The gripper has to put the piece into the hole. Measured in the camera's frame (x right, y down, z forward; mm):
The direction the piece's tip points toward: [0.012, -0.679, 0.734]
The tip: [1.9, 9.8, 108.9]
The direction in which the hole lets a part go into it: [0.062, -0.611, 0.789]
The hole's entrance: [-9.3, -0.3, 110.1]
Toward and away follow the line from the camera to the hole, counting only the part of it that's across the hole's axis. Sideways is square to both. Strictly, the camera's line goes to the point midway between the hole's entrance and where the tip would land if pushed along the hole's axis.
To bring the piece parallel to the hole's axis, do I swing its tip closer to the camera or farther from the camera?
Farther
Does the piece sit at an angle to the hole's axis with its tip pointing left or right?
Left
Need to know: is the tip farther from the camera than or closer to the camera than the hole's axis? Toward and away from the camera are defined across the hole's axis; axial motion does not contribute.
Farther
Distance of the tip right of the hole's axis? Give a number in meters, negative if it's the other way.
0.012
